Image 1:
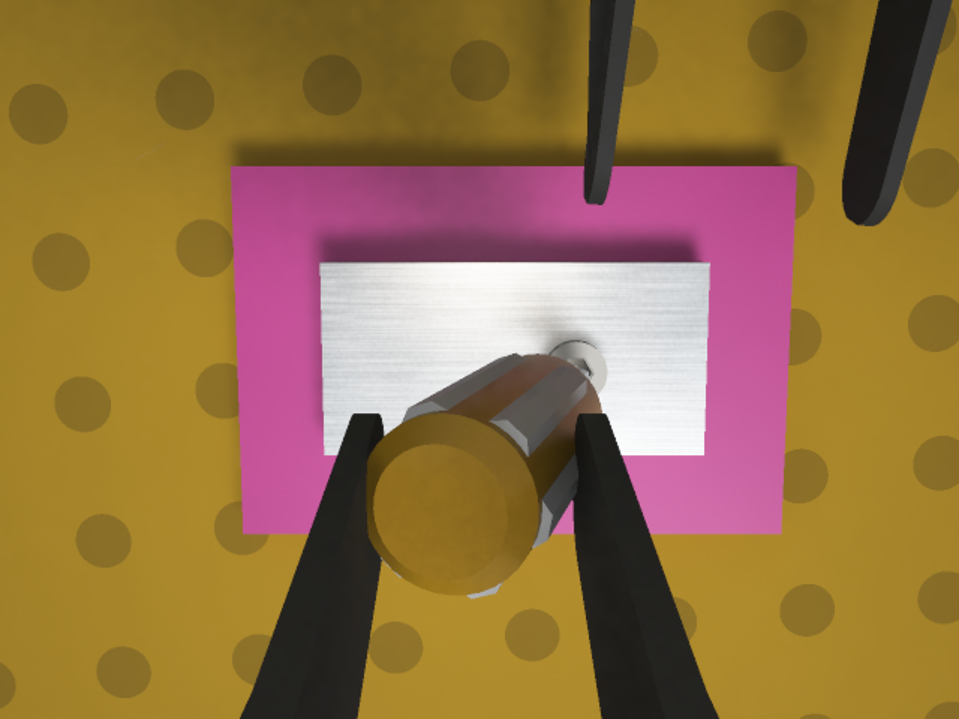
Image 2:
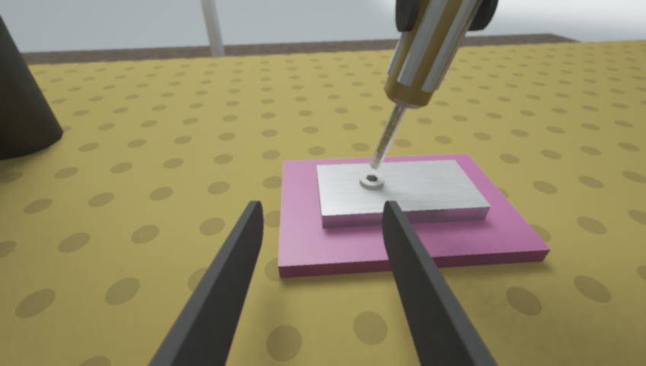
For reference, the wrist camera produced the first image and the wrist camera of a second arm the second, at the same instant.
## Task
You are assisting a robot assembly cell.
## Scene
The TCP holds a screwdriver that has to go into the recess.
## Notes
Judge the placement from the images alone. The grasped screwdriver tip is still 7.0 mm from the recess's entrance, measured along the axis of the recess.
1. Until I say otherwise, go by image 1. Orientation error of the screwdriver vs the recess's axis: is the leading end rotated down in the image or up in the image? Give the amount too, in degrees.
up, 1°
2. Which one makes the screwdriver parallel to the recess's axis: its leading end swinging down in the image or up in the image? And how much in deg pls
down, 1°
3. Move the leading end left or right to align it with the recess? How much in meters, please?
right, 0.0004 m
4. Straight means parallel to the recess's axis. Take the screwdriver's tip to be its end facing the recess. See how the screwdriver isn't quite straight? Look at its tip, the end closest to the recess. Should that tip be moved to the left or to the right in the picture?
Left
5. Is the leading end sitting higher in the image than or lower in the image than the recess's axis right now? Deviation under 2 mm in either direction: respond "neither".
neither
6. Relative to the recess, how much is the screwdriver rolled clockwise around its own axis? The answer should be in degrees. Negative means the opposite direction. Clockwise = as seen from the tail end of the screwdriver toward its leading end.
19
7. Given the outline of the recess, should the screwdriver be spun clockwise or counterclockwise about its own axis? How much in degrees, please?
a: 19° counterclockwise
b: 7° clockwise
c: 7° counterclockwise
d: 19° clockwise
a
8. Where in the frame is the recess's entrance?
(576, 373)
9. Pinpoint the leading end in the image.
(577, 379)
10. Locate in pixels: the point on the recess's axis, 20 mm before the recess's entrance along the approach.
(586, 387)
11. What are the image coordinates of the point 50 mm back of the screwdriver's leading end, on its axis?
(527, 427)
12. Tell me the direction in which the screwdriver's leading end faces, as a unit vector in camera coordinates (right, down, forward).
[0.27, -0.14, 0.95]
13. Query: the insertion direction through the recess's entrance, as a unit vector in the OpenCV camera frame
[0.00, -0.13, 0.99]
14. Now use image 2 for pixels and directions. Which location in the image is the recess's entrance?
(372, 177)
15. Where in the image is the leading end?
(374, 167)
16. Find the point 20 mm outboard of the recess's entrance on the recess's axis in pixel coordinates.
(376, 147)
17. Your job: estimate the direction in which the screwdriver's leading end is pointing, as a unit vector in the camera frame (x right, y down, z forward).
[-0.27, 0.79, 0.56]
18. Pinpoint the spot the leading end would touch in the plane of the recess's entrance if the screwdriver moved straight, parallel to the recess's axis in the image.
(372, 177)
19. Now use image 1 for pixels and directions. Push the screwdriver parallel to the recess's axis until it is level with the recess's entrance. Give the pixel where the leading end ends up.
(574, 375)
